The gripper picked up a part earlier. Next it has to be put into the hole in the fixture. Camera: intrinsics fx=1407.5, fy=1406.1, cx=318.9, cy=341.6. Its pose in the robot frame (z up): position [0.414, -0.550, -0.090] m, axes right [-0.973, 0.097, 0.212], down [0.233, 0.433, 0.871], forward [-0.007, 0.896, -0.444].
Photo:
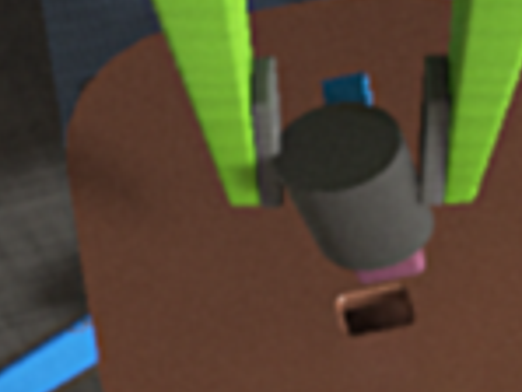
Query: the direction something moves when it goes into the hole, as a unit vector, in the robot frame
[0.07, 1.00, 0.00]

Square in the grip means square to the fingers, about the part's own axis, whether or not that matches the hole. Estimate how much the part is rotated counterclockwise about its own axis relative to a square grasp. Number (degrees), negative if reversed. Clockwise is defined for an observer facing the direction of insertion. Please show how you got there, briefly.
Across its tip, its midline runs from (357, 266) to (420, 254)
Square in the fingers, that would run from (356, 262) to (421, 257)
So it's rolled about 7° counterclockwise
Answer: 7

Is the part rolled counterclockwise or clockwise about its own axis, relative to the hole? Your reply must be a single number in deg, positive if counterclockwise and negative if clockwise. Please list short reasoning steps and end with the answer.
Across its tip, its midline runs from (357, 266) to (420, 254)
Matched to the hole, that would run from (357, 269) to (420, 250)
So it's rolled about 6° clockwise
Answer: -6

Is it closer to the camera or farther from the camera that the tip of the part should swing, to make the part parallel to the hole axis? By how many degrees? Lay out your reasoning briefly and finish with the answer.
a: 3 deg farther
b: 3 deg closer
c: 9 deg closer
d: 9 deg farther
Tip at (388, 260)
30 mm back along its center line: (337, 149)
If it were straight, that would be at (394, 107)
The difference has a component of 38.1 px closer to the camera
At about 8.41 px/mm, that's 38.1 / 8.41 = 4.5 mm
Its rear end leans asin(4.5 / 30) = 9° that way, so its tip points farther from the camera
Answer: c

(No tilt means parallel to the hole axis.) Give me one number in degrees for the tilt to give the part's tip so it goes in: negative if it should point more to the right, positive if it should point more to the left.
+10°

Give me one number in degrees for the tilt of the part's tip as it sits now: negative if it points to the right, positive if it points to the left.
-10°

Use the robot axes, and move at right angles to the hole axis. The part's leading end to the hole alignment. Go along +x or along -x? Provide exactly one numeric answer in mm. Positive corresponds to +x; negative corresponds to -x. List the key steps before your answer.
Move right ≈ -1.4 mm, along [-0.96, 0.07, 0.25]
Move farther from the camera ≈ -2.4 mm, along [-0.25, 0.02, -0.97]
x: -1.4 × -0.96 + -2.4 × -0.25 = 1.9 mm
Answer: 1.9

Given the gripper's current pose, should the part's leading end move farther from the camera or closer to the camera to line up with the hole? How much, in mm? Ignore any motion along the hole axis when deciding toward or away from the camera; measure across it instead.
2.4 mm closer

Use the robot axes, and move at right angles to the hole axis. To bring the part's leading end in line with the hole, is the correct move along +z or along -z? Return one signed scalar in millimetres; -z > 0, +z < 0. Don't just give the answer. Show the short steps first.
Move right ≈ -1.4 mm, along [-0.96, 0.07, 0.25]
Move farther from the camera ≈ -2.4 mm, along [-0.25, 0.02, -0.97]
z: -1.4 × 0.25 + -2.4 × -0.97 = 2.0 mm
Answer: -2.0

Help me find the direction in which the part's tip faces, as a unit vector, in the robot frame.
[-0.14, 0.98, -0.10]

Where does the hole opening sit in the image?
(376, 310)

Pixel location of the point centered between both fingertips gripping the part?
(350, 183)

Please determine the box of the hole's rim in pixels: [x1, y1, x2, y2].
[338, 285, 414, 335]

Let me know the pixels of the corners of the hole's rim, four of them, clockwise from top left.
(338, 298), (403, 285), (414, 322), (347, 335)

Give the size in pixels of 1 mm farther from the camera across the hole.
7.2

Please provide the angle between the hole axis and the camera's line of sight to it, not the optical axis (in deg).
28

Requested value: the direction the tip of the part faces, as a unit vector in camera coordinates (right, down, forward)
[0.21, 0.31, 0.93]

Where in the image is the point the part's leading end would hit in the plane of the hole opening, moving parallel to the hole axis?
(387, 293)
